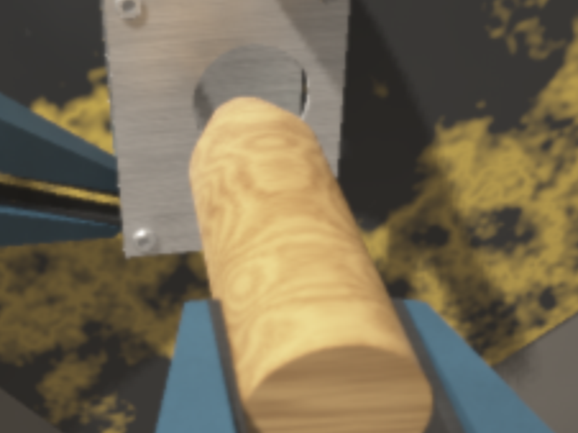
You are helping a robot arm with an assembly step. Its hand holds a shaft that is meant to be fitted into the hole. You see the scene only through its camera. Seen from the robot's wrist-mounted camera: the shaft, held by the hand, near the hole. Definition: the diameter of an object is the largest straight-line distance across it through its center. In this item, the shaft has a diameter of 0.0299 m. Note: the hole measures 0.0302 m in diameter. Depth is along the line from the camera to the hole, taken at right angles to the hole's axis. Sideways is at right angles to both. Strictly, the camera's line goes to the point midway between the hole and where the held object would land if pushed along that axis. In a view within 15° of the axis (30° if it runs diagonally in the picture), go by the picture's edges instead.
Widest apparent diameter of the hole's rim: 120 px
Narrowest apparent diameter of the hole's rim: 107 px
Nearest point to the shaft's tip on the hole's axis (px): (263, 128)
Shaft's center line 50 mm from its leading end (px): (282, 251)

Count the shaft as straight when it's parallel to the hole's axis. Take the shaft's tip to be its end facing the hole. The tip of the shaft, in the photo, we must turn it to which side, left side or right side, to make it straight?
left
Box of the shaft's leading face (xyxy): [207, 97, 281, 164]
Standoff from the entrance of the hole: 16.2 mm
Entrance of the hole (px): (251, 101)
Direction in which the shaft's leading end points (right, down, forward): [-0.07, -0.58, 0.81]
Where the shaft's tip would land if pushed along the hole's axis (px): (233, 104)

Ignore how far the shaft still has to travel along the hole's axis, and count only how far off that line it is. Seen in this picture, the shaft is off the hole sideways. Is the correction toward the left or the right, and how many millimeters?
Toward the right, 4.5 mm

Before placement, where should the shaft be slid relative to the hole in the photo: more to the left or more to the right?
It should be slid more to the right.
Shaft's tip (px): (244, 131)
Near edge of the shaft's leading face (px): (230, 100)

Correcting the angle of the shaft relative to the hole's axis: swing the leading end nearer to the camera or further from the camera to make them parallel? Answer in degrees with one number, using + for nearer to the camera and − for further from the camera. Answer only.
-1
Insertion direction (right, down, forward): [-0.09, -0.55, 0.83]
